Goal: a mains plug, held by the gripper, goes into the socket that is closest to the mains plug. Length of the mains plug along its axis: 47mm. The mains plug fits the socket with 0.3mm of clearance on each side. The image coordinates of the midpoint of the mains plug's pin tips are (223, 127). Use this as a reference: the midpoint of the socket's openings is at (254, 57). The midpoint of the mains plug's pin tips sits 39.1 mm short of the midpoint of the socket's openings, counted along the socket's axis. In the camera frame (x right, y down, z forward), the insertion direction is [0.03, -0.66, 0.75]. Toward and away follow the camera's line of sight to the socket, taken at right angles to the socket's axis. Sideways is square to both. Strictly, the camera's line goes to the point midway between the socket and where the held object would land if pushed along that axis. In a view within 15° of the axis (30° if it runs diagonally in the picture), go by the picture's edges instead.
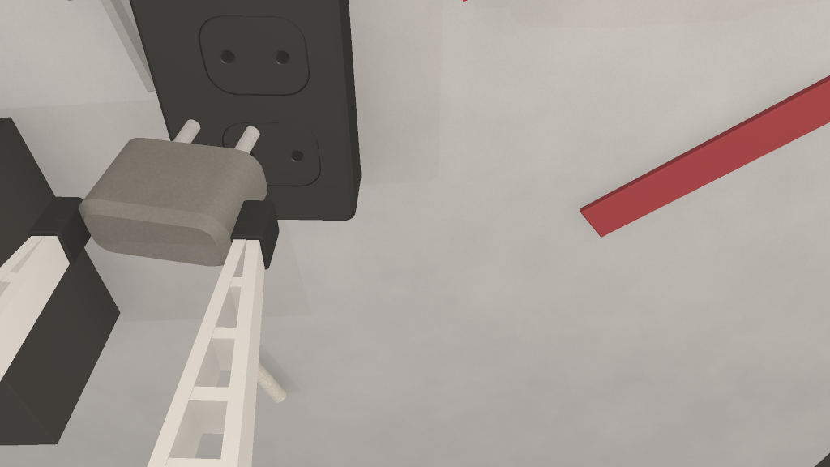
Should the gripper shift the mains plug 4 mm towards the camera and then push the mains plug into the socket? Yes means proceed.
No. Tilt the mains plug's tail end 5 degrees right and 9 degrees towards the camera, pivoting on its tip. Then make that move, and guide it straight in.
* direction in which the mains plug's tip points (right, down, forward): [0.19, -0.72, 0.67]
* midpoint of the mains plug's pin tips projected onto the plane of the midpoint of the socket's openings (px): (251, 66)
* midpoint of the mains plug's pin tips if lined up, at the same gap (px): (227, 118)
